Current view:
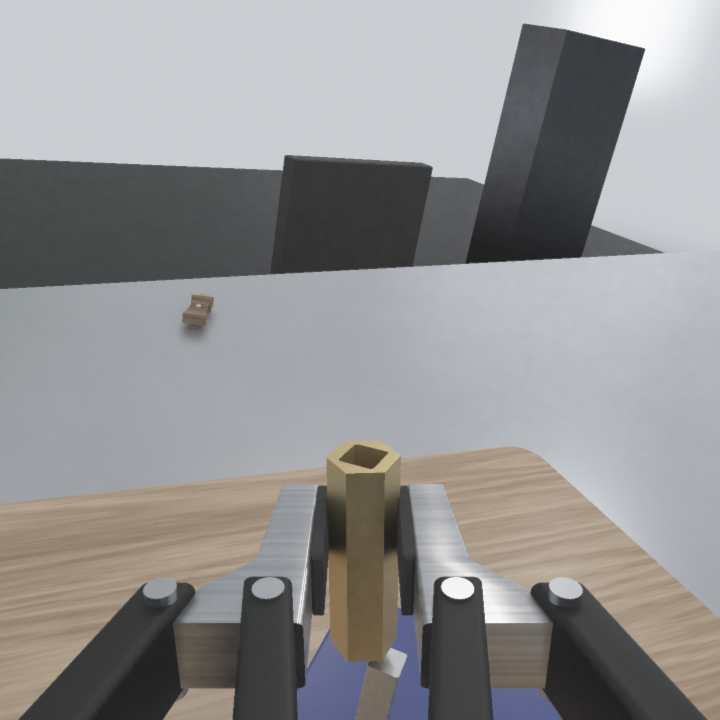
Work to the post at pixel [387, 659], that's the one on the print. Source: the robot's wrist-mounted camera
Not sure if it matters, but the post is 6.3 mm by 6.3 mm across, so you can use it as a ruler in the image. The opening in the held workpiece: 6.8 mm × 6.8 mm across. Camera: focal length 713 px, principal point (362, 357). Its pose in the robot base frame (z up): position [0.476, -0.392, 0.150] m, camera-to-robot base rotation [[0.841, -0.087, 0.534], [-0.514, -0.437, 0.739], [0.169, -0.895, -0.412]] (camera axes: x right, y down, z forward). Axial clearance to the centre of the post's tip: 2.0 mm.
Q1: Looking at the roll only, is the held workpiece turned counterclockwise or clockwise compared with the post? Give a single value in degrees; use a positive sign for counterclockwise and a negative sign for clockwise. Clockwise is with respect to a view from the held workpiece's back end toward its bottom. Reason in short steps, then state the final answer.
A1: Across its bottom, its midline runs from (338, 631) to (389, 650)
Matched to the post, that would run from (336, 633) to (391, 647)
So it's rolled about 8° clockwise
Answer: -8
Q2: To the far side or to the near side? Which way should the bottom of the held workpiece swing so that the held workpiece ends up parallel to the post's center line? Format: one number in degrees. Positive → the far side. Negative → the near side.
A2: 1
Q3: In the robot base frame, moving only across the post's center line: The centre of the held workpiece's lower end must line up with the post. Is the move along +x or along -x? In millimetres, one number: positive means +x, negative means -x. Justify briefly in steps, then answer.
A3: Move right ≈ 5.4 mm, along [0.73, -0.68, 0.00]
Move to the far side ≈ -1.0 mm, along [0.68, 0.73, 0.00]
x: 5.4 × 0.73 + -1.0 × 0.68 = 3.3 mm
Answer: 3.3
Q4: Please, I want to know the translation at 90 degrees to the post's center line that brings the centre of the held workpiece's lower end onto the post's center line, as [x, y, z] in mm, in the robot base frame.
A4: [3.2, -4.4, 0.0]
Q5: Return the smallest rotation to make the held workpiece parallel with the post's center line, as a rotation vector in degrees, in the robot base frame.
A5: [8, 7, 0]
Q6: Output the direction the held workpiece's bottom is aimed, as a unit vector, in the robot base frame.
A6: [0.12, -0.13, -0.98]
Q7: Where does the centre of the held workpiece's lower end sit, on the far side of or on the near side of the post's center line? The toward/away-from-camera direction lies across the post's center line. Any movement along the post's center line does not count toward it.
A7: Far side
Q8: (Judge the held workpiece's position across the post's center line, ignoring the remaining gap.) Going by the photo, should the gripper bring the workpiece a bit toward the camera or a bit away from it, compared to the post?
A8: A bit toward the camera, 1.0 mm.
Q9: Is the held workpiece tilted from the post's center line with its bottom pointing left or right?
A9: Right
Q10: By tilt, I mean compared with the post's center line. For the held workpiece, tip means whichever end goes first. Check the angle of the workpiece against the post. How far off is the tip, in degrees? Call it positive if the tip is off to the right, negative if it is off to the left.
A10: +10°
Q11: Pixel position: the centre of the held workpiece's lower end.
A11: (363, 640)
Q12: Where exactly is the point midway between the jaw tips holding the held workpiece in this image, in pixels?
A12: (362, 511)
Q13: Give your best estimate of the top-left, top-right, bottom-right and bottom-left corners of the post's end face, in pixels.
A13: (377, 642), (407, 654), (398, 678), (367, 665)
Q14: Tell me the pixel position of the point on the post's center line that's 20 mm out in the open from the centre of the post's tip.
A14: (407, 580)
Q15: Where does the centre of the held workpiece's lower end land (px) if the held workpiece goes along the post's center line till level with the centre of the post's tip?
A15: (361, 648)
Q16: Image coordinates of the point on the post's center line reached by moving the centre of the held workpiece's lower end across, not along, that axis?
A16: (389, 652)
